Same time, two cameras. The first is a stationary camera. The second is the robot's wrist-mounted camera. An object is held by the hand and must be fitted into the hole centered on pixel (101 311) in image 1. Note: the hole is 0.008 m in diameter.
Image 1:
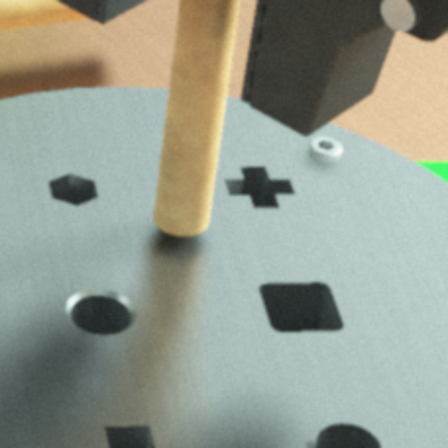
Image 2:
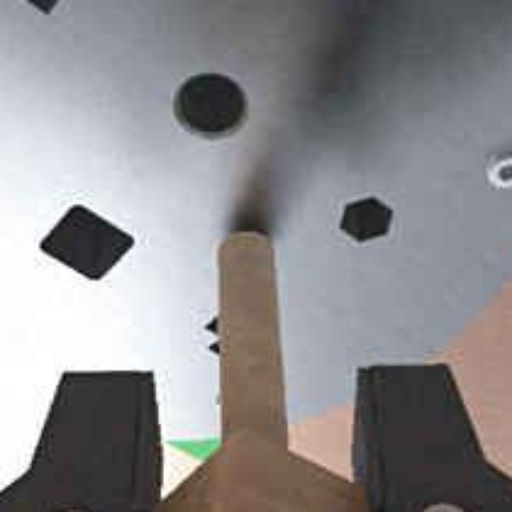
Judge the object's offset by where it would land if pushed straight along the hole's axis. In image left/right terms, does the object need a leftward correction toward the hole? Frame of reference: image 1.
Yes
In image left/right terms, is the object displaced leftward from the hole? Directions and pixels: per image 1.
No
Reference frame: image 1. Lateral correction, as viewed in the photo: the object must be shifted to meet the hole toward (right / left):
Left
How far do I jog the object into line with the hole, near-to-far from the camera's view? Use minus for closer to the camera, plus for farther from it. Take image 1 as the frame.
-19.4 mm
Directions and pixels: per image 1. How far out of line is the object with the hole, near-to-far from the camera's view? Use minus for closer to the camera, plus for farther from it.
+19.4 mm
